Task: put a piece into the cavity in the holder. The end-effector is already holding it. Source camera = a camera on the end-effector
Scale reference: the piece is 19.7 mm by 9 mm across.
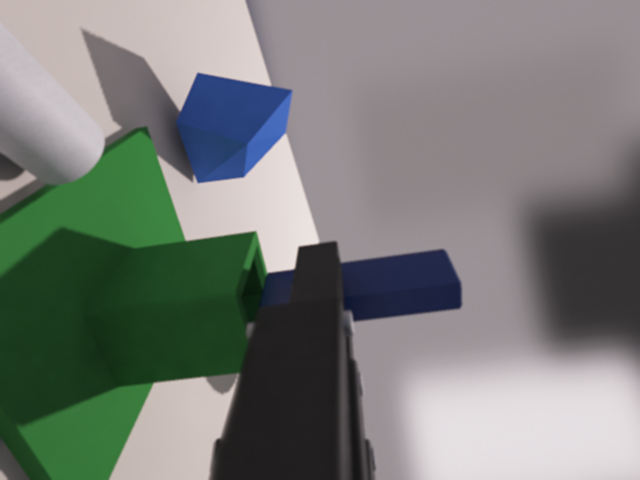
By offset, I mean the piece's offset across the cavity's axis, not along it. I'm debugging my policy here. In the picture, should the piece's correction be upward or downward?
Upward

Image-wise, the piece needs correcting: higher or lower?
Higher

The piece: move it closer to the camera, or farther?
Closer

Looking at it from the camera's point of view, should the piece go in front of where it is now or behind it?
front

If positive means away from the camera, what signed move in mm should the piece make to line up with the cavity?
-1.9 mm
